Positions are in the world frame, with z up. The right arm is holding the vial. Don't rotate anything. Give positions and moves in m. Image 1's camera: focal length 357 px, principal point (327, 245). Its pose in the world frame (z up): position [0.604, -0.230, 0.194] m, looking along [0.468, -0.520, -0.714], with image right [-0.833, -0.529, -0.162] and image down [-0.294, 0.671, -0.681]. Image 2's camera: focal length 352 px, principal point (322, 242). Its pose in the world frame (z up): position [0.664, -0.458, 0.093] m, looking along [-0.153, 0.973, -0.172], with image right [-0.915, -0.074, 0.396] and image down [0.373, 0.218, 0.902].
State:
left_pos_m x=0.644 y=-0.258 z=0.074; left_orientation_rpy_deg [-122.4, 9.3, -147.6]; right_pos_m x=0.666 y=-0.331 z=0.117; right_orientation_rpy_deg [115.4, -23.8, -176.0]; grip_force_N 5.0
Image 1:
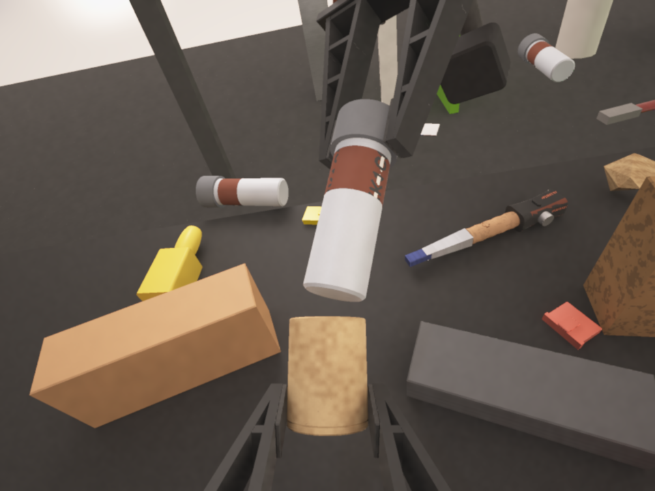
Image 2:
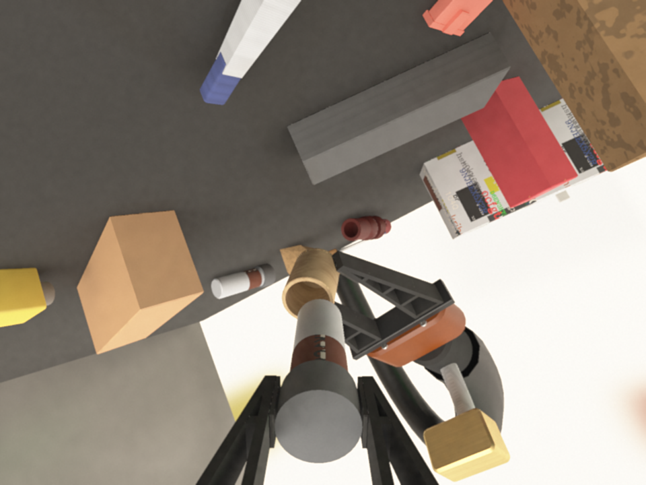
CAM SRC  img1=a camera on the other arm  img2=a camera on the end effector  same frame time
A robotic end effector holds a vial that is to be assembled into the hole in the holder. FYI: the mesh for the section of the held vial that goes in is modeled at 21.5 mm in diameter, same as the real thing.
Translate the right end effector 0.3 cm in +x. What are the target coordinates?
x=0.669 y=-0.331 z=0.117
